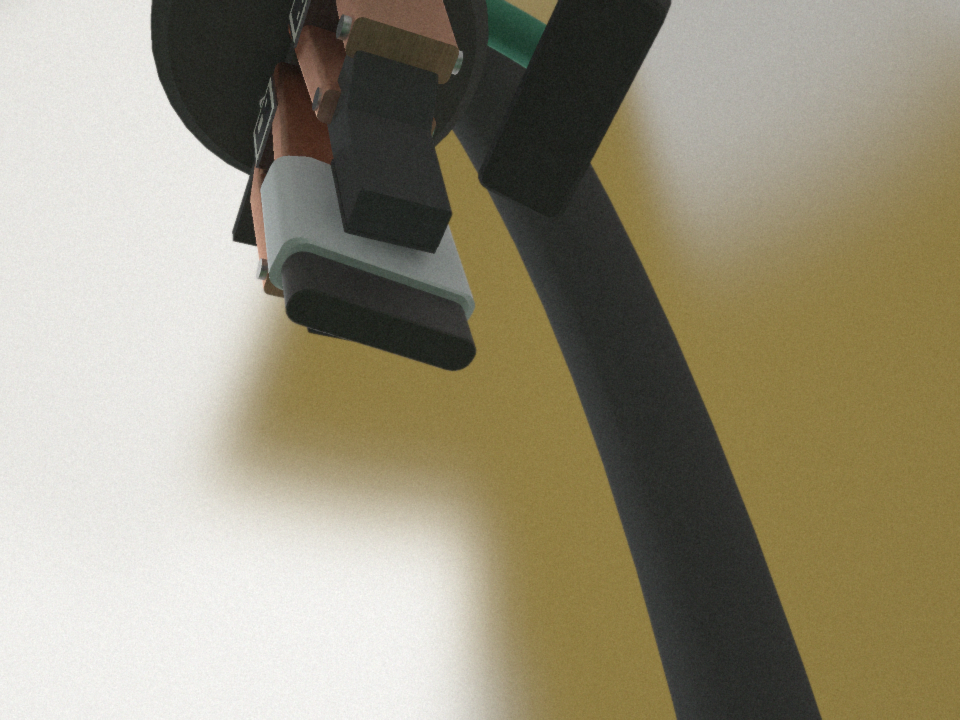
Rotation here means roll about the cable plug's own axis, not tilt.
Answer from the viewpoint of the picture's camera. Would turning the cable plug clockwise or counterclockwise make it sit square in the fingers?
Counterclockwise
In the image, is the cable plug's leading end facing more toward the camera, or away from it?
Toward
